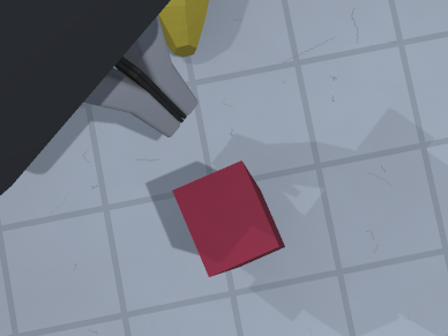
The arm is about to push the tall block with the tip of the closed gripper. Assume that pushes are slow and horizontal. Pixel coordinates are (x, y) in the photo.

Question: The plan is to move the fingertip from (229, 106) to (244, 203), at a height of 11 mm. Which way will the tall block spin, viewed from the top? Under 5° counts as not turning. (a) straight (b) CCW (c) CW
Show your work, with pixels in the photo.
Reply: In the photo, it goes mostly down.
The center of mass is at (240, 224). Projected to the push's height, it's at (247, 227).
The push's line passes through the center of mass.
Pushing down, through the center of mass, slides it with almost no turn.
Answer: a
